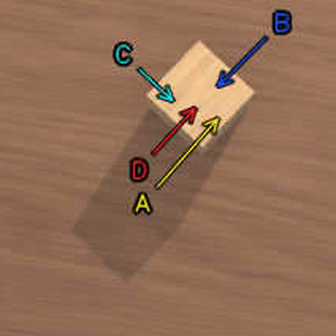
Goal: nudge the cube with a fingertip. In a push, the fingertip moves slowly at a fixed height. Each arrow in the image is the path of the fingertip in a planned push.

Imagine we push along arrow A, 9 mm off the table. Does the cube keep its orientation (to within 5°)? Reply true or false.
false
